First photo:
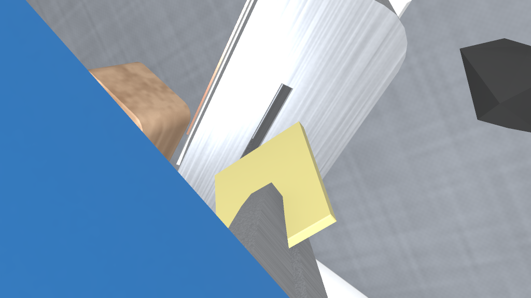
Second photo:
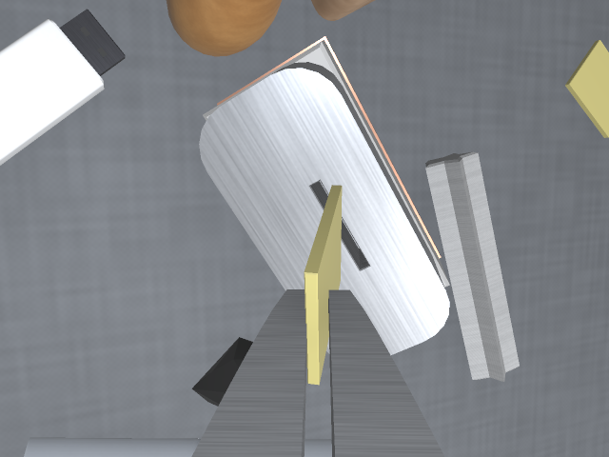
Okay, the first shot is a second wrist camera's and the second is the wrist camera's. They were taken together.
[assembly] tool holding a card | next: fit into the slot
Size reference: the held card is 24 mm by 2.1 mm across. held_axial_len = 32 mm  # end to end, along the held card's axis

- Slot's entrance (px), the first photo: [264, 126]
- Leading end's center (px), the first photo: [258, 151]
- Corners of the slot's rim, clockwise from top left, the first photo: [282, 84], [291, 89], [248, 164], [239, 160]
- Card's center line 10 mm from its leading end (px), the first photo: [262, 177]
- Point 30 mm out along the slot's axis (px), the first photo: [253, 204]
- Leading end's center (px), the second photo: [336, 234]
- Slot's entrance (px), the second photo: [340, 227]
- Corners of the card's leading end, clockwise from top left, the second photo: [331, 184], [342, 185], [340, 279], [331, 279]
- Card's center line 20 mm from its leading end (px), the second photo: [322, 289]
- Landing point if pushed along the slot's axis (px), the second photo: [337, 220]
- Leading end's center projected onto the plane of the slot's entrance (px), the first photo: [261, 132]
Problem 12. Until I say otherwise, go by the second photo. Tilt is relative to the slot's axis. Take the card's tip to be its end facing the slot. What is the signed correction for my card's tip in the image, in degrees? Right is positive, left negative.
-6°
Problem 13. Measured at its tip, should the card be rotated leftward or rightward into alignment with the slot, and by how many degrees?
Leftward, 6°
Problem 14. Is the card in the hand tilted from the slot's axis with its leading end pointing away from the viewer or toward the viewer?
Toward
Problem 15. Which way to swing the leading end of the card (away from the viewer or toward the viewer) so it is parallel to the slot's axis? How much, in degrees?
8° away
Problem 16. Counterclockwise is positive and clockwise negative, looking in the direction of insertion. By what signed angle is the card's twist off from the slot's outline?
-30°
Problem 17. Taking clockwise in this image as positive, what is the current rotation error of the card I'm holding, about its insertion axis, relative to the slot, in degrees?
+30°
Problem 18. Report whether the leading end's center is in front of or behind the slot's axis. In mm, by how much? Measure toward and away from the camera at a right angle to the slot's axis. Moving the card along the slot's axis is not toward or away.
2 mm in front
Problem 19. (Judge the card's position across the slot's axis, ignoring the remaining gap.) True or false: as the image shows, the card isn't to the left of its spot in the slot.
False
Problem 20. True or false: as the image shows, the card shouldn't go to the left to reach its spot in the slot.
True
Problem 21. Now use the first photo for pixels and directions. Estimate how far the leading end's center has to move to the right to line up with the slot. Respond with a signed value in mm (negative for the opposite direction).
+1
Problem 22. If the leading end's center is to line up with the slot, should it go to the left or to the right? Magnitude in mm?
1 mm right
